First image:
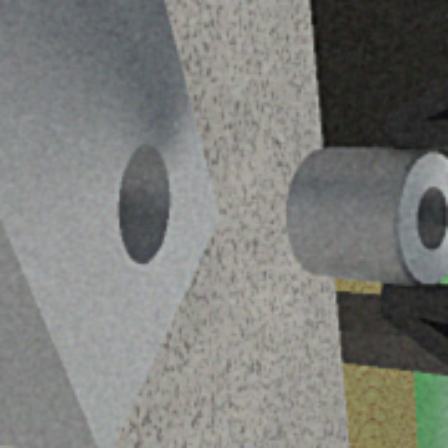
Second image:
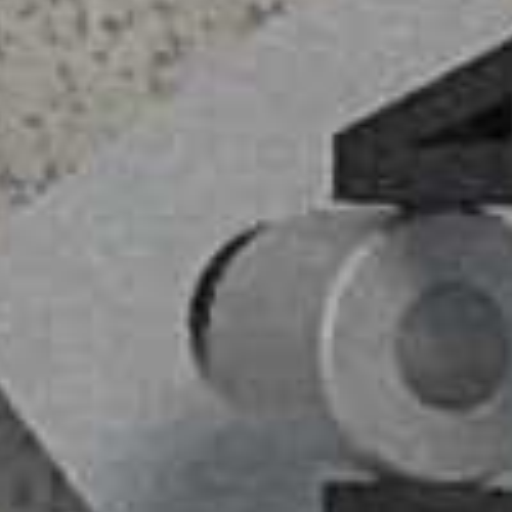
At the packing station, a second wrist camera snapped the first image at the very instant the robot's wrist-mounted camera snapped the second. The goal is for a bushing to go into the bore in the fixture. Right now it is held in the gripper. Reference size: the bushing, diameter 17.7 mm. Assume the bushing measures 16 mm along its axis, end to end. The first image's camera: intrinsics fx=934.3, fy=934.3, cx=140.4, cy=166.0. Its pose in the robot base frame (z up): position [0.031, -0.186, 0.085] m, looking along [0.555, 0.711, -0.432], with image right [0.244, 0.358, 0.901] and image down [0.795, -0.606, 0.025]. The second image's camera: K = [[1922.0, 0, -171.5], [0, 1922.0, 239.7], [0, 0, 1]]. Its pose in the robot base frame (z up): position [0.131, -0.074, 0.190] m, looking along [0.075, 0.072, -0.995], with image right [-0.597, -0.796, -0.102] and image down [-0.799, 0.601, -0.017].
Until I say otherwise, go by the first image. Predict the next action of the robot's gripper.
Swing the bushing's tail end 20° to the far side, pivoting on its leading end. Shift the bushing 1.7 mm to the near side. Then slide it straight in.
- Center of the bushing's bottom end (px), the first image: [324, 212]
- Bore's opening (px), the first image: [145, 204]
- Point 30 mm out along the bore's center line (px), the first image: [345, 213]
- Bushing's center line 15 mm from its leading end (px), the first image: [423, 217]
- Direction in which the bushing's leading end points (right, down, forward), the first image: [-0.70, -0.01, 0.71]
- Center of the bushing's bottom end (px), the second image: [324, 335]
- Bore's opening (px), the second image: [296, 325]
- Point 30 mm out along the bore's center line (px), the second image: [357, 337]
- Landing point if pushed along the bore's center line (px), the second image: [275, 324]
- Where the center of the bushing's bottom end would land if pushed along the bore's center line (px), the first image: [150, 204]
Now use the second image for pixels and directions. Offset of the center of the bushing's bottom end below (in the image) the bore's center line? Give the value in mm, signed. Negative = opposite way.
-0.1
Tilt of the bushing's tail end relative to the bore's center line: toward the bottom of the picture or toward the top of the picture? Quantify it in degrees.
Down, 1°
